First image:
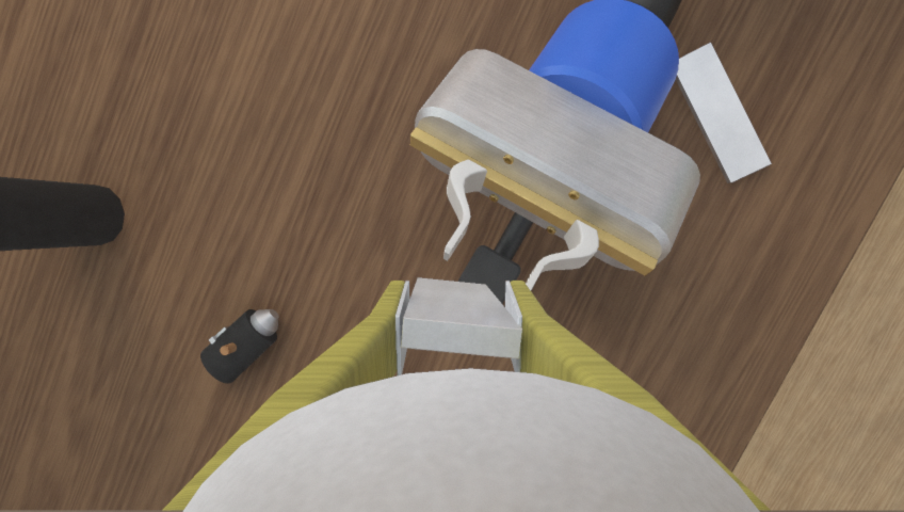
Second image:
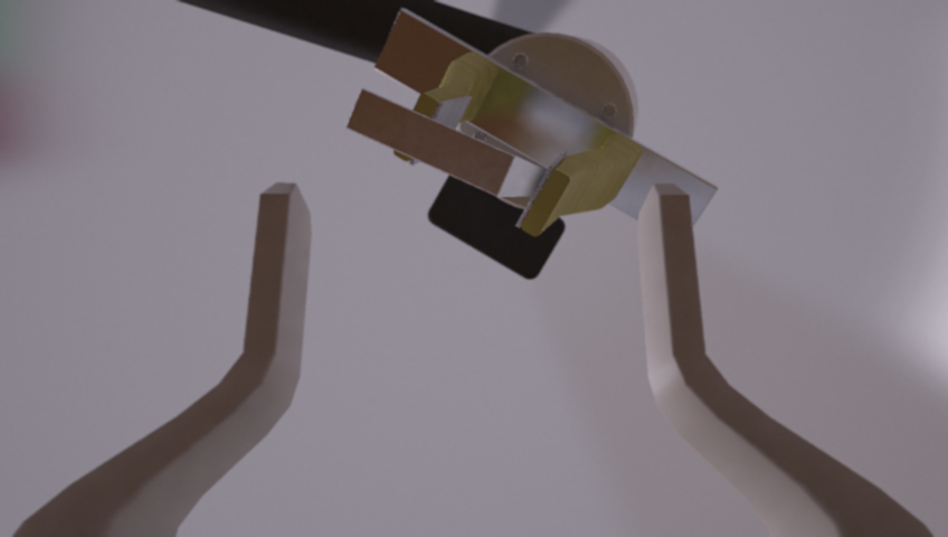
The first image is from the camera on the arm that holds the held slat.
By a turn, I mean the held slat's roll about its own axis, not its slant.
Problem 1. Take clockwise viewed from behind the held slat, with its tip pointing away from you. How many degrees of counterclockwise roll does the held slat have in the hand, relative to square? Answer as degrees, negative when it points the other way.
-6
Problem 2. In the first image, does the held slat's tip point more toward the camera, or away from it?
Away
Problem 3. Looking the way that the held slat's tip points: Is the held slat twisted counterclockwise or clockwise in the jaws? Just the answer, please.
Clockwise
